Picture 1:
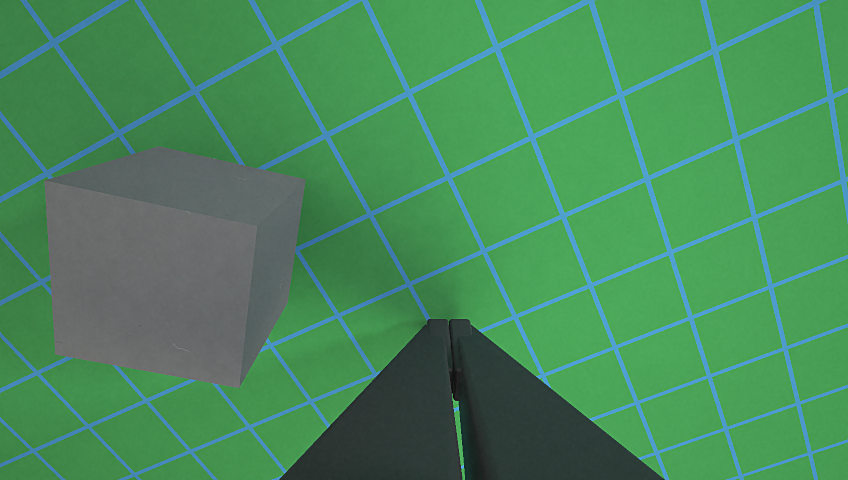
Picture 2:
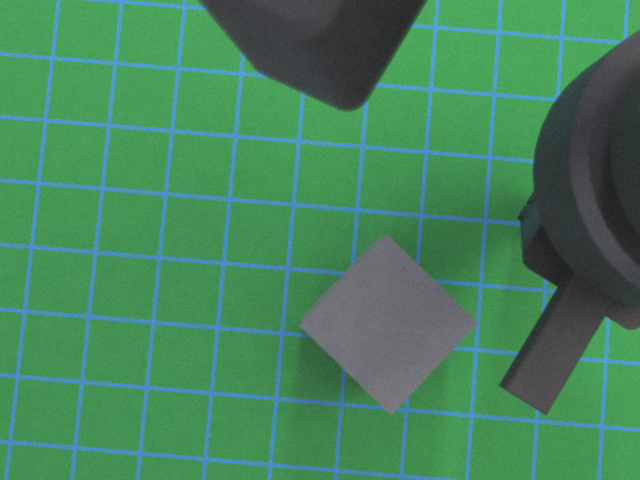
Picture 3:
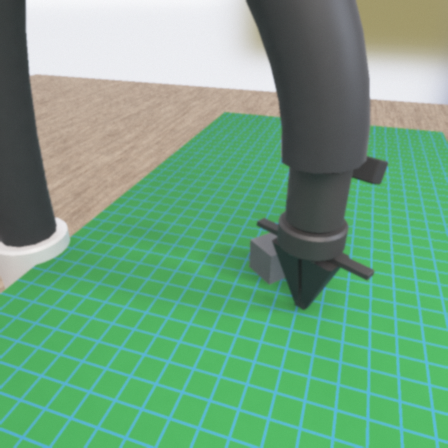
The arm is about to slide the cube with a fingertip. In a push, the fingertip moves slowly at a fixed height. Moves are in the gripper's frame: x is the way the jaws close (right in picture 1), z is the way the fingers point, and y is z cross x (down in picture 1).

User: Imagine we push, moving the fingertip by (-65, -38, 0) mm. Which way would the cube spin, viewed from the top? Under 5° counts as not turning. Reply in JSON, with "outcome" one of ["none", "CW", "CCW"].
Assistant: {"outcome": "CCW"}

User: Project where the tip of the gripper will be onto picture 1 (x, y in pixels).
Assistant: (203, 204)

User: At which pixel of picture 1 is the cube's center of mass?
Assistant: (195, 256)

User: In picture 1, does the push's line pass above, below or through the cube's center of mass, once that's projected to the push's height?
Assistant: Above it
